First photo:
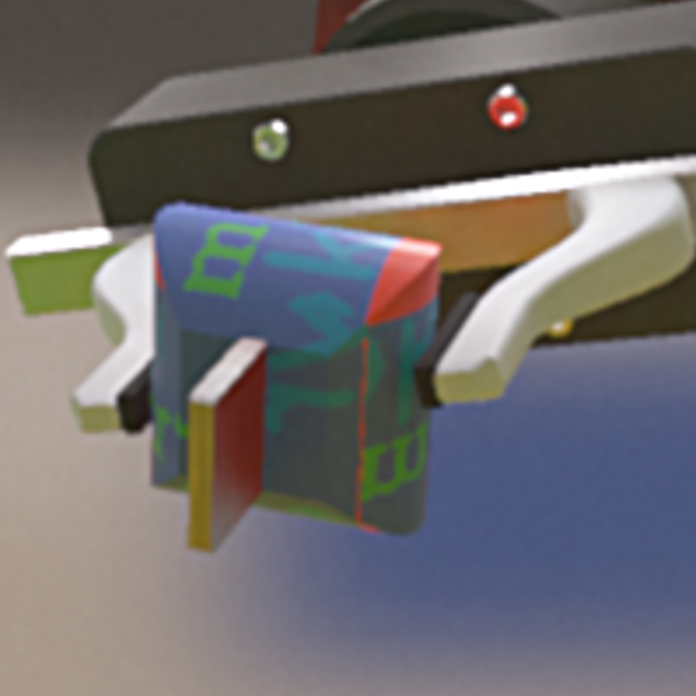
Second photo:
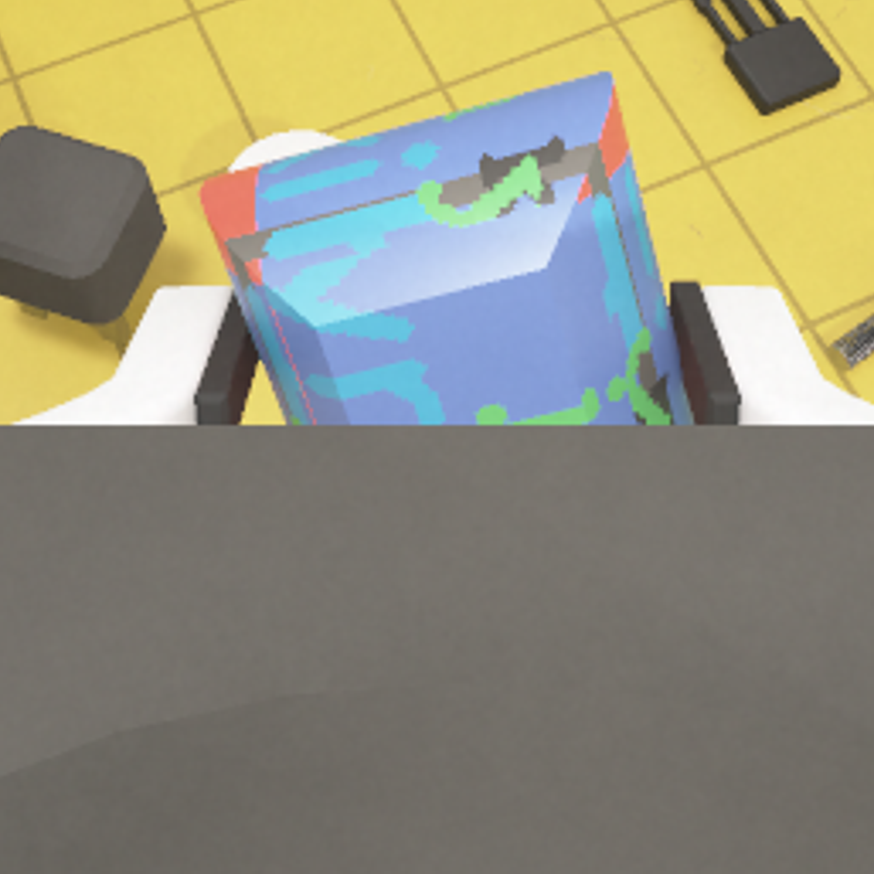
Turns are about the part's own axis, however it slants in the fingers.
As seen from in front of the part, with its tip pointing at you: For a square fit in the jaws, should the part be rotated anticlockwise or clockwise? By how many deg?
anticlockwise, 16°

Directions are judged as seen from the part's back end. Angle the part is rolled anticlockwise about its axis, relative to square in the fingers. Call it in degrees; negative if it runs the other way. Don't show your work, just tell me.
+16

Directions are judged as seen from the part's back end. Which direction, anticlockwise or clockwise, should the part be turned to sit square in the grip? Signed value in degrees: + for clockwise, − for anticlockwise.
+16

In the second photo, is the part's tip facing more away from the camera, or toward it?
away
